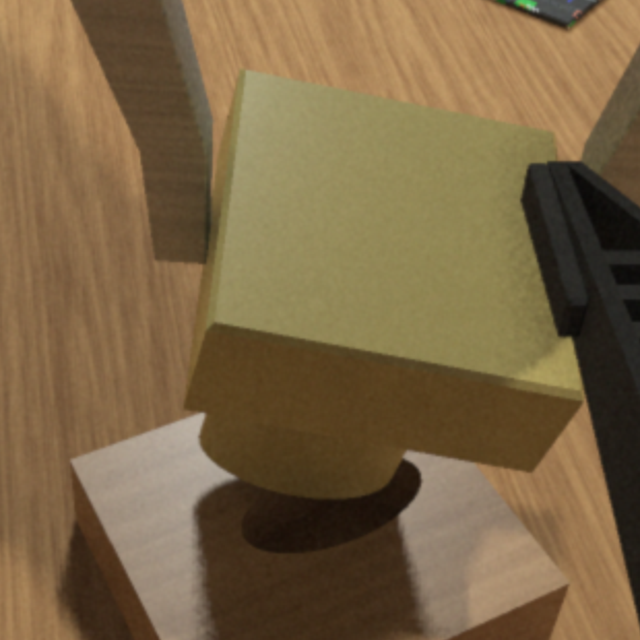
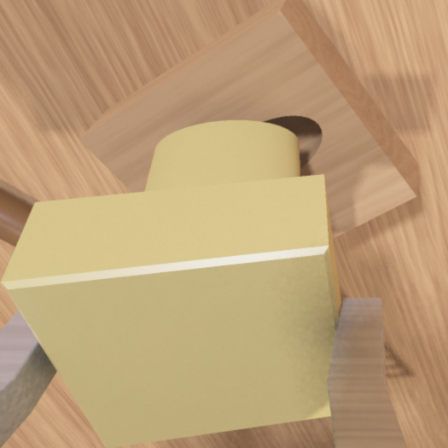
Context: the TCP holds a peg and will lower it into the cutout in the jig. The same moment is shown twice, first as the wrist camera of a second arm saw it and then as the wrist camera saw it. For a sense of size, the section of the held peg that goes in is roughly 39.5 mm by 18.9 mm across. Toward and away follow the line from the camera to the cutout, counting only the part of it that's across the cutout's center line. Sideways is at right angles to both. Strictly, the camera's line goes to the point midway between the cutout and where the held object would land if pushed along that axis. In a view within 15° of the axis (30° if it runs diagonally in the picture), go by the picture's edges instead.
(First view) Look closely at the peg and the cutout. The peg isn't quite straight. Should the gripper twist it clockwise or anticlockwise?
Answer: anticlockwise
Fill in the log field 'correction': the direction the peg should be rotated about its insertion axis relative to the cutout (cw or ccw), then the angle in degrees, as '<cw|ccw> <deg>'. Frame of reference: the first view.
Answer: ccw 31
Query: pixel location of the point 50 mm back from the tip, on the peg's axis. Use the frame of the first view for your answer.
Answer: (360, 306)
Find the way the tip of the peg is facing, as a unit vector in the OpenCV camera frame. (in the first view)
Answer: [-0.17, 0.63, 0.76]
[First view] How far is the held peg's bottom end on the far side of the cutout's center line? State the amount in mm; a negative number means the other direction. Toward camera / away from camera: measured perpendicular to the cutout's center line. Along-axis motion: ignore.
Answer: 5.7
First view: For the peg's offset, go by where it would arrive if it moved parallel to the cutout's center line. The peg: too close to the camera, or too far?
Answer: Too far
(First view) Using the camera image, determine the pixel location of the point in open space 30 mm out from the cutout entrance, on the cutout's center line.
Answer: (345, 400)
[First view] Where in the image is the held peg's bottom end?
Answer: (294, 456)
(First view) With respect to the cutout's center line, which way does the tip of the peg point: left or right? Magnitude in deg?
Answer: Left, 10°
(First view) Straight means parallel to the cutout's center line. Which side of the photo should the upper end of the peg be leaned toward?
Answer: The left.
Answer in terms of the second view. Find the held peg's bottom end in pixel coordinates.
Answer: (228, 146)
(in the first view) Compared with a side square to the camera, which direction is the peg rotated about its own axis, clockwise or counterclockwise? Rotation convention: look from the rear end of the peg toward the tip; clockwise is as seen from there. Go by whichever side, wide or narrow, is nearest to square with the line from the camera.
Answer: Counterclockwise
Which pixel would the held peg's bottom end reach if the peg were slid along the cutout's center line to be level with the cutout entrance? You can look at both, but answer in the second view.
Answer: (233, 136)
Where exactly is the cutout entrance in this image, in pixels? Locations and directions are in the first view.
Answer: (333, 502)
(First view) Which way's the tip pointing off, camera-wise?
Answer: Away from the camera.
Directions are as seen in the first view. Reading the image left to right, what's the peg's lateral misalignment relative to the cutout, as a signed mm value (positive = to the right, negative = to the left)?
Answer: -8.4 mm
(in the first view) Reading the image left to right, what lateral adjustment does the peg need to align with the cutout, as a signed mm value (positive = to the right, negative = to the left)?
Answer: +8.4 mm
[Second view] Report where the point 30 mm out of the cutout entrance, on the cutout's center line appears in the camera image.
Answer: (238, 213)
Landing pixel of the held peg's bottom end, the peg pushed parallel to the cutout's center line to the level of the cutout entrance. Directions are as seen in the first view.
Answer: (293, 473)
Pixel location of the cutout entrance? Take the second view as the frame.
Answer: (264, 155)
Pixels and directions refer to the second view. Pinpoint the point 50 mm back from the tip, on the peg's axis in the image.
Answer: (213, 276)
